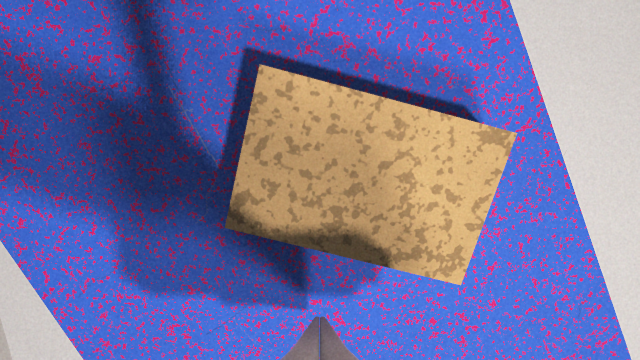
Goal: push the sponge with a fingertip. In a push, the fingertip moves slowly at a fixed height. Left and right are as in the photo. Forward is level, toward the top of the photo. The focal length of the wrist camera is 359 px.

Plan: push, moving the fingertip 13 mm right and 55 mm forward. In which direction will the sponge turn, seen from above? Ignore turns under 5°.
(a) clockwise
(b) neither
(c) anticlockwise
b
